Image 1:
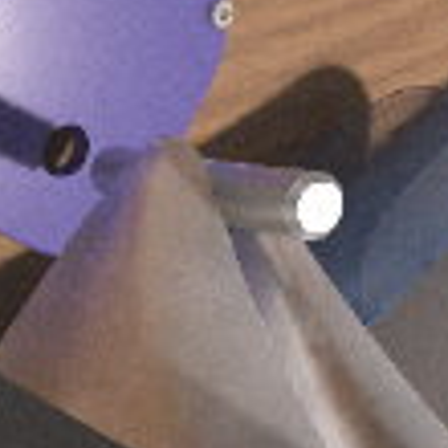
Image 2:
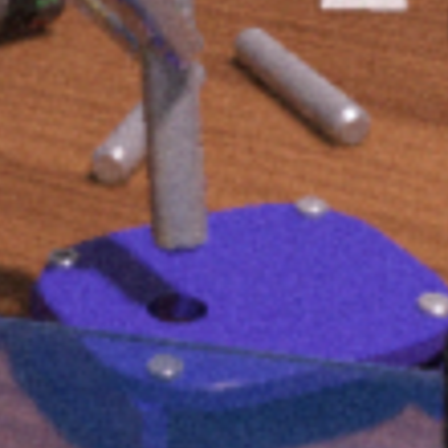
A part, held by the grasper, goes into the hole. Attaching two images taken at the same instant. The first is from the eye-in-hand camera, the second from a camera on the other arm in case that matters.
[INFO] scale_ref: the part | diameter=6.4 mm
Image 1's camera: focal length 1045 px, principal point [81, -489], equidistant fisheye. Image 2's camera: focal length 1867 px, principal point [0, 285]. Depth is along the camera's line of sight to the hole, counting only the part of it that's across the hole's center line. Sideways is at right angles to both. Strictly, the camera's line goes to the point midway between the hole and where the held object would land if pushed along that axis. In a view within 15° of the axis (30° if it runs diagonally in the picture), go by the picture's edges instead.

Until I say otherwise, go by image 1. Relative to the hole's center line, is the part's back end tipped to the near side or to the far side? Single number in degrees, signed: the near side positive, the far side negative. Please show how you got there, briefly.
Tip at [111, 171]
30 mm back along its center line: [258, 198]
If it were straight, that would be at [311, 240]
The difference has a component of 53.4 px to the near side
At about 6.19 px/mm, that's 53.4 / 6.19 = 8.6 mm
Its back end leans asin(8.6 / 30) = 17° that way, so its tip points to the far side
Final answer: 17

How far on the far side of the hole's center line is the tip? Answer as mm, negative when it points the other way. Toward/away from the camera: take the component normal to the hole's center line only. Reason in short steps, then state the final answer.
Image 1: tip at [111, 171], hole at [66, 151]
Image 2: tip at [181, 249], hole at [177, 308]
Let g be the gap along the axis, d the offset away from image 1's camera, and s the offset downward in image 1
s ≈ 0.2 mm
In image 1 it looks 5.8 mm out along the axis: 0.66 g + 0.75 d = 5.8
In image 2 it looks 6.7 mm out along the axis: 0.87 g - 0.4 d - 0.27 s = 6.7
Solving: g = 8.1 mm, d = 0.6 mm
Final answer: 0.6

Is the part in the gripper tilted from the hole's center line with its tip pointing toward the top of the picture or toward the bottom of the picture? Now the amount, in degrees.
4 degrees down
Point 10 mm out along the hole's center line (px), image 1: [119, 172]
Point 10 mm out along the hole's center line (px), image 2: [179, 232]
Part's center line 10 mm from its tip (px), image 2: [175, 163]
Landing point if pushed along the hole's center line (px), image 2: [179, 311]
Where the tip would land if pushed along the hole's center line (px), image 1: [69, 154]

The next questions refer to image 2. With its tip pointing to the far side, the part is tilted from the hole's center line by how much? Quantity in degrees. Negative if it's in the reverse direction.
-16

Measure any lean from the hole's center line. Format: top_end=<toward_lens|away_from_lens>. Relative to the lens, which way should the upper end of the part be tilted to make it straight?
top_end=toward_lens
